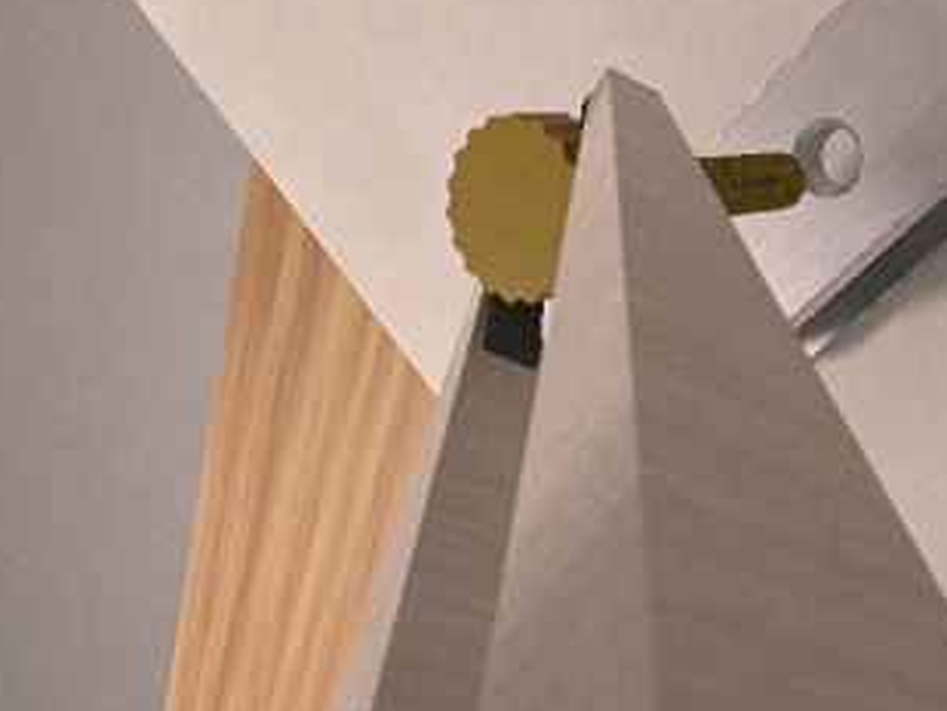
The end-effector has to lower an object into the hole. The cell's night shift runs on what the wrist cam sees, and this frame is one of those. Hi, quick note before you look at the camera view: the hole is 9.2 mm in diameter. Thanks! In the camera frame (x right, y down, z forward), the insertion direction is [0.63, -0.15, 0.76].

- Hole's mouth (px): (826, 158)
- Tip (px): (782, 180)
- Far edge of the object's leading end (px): (758, 182)
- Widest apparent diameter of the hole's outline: 62 px
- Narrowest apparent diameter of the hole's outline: 55 px
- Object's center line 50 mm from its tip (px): (528, 207)
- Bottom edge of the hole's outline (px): (829, 189)
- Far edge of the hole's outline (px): (799, 161)
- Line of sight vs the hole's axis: 29°
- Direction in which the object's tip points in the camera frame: [0.63, -0.15, 0.76]
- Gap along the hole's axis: 17 mm
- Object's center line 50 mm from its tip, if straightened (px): (528, 207)
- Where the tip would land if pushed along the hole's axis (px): (842, 174)
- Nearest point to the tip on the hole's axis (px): (765, 163)

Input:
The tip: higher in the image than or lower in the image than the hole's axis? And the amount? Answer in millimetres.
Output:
Lower, 3 mm

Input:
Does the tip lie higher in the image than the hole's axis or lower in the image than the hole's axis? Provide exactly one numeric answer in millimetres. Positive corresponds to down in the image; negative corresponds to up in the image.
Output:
+3

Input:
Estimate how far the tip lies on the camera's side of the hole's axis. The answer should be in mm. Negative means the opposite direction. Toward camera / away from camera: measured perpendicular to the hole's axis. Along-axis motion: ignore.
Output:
+2

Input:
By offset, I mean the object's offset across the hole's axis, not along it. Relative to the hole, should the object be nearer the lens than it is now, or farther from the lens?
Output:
Farther
